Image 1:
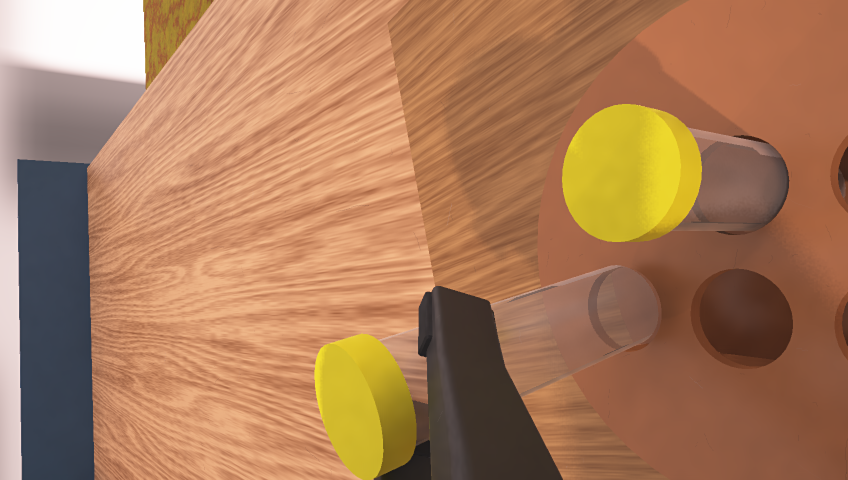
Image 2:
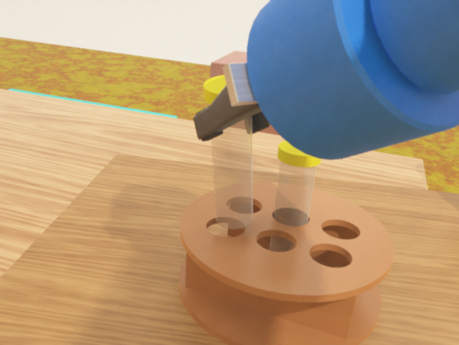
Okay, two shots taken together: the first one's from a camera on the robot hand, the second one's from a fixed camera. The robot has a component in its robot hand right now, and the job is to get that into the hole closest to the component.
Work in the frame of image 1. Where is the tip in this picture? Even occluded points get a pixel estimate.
(623, 304)

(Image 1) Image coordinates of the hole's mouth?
(622, 309)

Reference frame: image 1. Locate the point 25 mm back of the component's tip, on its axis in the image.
(572, 324)

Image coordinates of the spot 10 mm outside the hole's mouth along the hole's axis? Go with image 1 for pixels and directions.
(604, 311)

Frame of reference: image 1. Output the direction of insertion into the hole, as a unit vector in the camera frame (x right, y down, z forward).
[0.80, -0.01, 0.60]

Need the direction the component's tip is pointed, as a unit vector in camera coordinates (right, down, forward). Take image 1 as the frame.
[0.81, -0.18, 0.56]

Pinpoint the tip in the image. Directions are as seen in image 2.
(234, 218)

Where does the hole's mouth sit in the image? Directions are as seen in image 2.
(225, 226)

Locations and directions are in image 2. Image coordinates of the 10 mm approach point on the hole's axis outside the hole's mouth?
(226, 214)

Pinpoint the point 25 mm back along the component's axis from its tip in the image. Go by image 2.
(233, 189)

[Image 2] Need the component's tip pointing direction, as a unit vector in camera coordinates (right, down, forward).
[0.03, 0.85, 0.53]

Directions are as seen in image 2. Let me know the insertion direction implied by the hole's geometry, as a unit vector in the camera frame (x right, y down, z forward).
[-0.07, 0.91, 0.40]

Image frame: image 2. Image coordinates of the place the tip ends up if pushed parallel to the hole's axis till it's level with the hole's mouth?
(233, 227)

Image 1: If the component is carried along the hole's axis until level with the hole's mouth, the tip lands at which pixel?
(636, 302)

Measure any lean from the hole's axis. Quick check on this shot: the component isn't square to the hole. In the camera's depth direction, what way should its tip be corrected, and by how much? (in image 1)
Away from the camera, 4°

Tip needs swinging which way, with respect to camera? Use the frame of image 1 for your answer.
Away from the camera.

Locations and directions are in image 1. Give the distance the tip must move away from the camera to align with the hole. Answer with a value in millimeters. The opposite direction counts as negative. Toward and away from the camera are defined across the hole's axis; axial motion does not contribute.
6

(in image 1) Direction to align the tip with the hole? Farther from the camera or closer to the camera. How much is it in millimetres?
6 mm farther

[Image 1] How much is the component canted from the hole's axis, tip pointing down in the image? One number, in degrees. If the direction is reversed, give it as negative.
-9

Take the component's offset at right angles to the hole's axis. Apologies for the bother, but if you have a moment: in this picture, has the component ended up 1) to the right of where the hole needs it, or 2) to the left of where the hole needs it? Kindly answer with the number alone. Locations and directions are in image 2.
1

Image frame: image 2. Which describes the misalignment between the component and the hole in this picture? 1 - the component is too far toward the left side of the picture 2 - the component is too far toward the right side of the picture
2

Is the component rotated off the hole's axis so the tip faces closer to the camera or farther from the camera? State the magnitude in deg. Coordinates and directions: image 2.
8° farther

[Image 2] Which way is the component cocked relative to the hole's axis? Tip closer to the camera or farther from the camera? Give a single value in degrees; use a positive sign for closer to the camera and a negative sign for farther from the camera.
-8

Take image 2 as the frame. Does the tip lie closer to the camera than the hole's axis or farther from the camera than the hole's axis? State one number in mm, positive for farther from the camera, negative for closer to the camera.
1
